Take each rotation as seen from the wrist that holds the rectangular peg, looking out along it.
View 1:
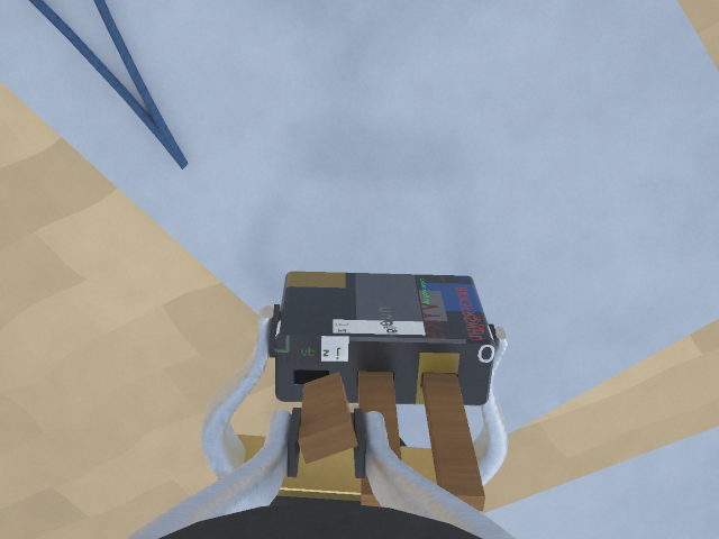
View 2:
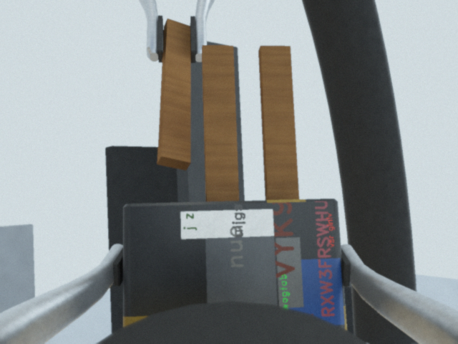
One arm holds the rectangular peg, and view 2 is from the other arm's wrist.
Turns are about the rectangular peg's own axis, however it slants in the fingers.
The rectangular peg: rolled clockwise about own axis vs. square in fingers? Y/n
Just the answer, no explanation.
No
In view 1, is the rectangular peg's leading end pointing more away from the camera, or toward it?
Away
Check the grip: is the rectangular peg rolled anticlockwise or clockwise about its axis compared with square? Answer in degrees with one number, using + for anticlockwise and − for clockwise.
20
